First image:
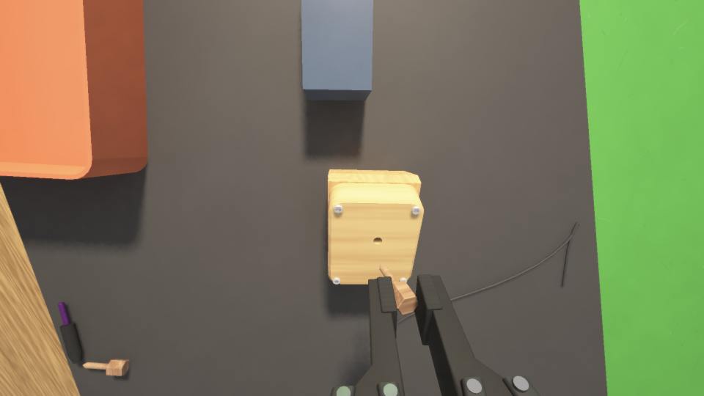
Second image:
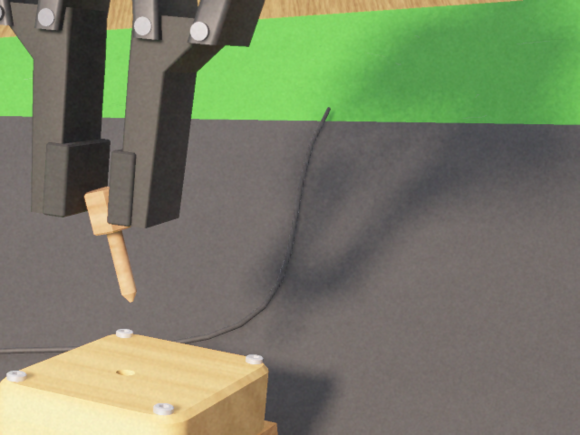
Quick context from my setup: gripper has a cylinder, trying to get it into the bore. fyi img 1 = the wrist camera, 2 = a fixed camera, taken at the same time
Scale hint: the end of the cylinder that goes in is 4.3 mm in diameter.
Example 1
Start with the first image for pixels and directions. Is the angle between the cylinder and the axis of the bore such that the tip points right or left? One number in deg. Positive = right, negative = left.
-18
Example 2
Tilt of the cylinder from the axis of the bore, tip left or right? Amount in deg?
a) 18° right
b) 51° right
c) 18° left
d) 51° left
c
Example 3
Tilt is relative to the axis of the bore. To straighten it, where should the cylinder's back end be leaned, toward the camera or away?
It should be leaned away from the camera.
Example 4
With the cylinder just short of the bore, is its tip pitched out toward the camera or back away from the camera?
Back away from the camera
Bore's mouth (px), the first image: (377,240)
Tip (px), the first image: (381,264)
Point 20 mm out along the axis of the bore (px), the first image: (381,264)
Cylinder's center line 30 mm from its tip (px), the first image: (407,303)
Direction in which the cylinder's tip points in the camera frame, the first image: [-0.33, -0.43, 0.84]
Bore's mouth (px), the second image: (125,372)
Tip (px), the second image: (131,301)
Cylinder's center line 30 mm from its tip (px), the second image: (104,195)
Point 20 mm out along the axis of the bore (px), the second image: (130,301)
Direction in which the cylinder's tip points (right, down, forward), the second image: [0.22, 0.97, 0.13]
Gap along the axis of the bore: 20.2 mm
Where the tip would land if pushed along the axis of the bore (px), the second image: (126,372)
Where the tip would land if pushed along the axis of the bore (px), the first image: (377,240)
